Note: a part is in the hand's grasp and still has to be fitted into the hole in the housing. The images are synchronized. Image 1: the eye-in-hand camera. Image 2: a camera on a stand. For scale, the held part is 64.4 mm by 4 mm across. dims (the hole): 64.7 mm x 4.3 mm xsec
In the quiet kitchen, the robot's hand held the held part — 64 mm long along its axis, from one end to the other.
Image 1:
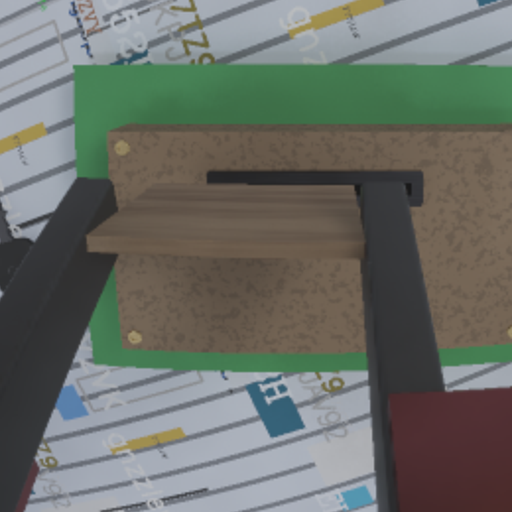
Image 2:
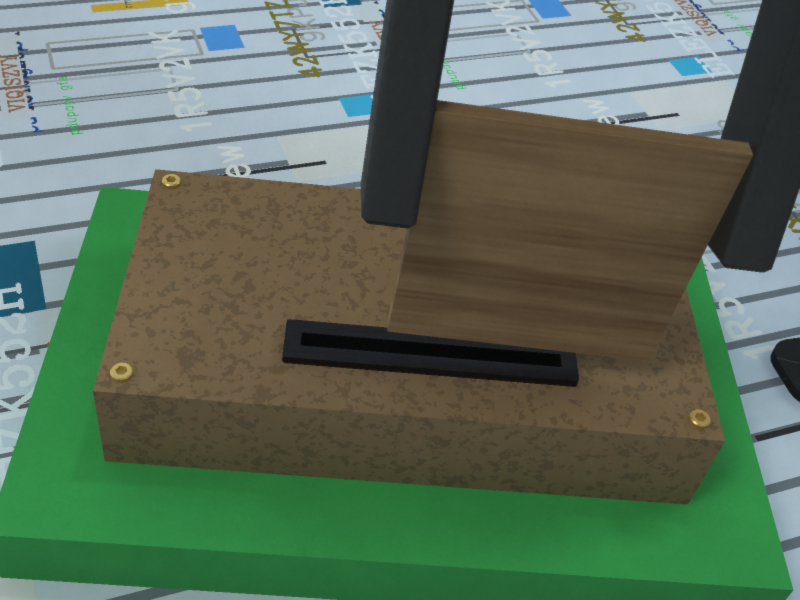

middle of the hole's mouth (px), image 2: [432, 349]
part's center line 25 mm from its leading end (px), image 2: [545, 267]
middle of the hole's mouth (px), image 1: [315, 190]
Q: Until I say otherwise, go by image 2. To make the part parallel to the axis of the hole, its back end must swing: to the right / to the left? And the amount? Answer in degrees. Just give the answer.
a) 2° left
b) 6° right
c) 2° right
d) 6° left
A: a
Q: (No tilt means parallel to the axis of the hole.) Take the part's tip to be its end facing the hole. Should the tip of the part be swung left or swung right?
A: It should be swung right.
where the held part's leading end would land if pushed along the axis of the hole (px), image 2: [513, 361]
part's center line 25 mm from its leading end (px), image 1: [243, 208]
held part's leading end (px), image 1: [253, 190]
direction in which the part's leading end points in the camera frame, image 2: [-0.15, 0.69, 0.71]
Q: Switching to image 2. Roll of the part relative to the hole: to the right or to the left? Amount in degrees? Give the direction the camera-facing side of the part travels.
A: 0°
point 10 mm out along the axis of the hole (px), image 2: [437, 322]
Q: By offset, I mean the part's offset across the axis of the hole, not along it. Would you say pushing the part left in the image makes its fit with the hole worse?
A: No
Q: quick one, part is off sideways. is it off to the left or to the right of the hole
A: to the right
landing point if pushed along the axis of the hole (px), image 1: [254, 186]
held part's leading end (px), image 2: [519, 340]
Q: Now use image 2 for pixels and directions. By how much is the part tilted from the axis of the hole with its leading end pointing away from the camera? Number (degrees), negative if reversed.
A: -1
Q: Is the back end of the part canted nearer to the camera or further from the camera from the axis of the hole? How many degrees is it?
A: 1° further
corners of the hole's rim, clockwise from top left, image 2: [301, 332], [560, 354], [561, 367], [300, 345]
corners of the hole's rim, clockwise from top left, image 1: [218, 183], [411, 183], [411, 195], [218, 196]
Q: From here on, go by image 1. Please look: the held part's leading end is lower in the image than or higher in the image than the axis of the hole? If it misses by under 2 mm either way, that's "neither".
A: neither
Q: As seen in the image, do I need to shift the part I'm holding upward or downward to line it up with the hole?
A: downward
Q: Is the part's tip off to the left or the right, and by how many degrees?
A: The right, 2°
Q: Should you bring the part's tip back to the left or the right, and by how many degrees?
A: The left, 2°
